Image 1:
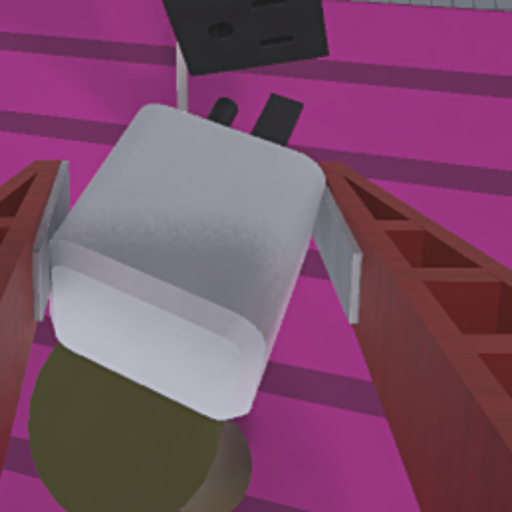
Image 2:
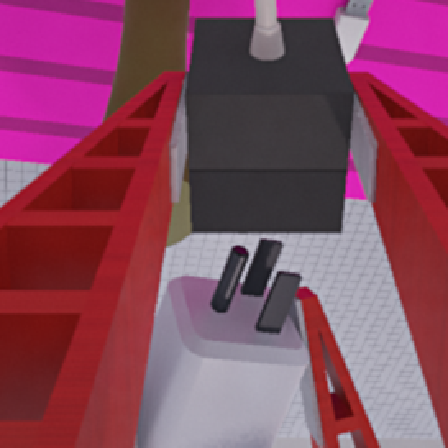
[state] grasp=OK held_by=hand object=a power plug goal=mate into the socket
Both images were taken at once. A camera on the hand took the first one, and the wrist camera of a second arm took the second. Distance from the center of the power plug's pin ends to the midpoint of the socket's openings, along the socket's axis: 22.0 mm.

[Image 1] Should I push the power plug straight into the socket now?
No. Swing the power plug's tail end 22° right and 16° away from the camera, pivoting on its leading end. Twist it 15° counterclockwise, as seen from its tail end. Then slide it straight in.
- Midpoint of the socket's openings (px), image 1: (248, 27)
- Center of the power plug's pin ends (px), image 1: (256, 115)
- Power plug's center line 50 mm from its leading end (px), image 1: (145, 335)
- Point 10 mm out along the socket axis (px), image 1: (251, 65)
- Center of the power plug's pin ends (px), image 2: (263, 252)
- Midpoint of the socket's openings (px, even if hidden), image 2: (264, 184)
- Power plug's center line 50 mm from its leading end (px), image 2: (193, 427)
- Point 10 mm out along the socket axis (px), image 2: (263, 216)
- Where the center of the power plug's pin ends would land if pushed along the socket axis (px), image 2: (264, 184)
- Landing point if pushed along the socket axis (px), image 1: (248, 27)
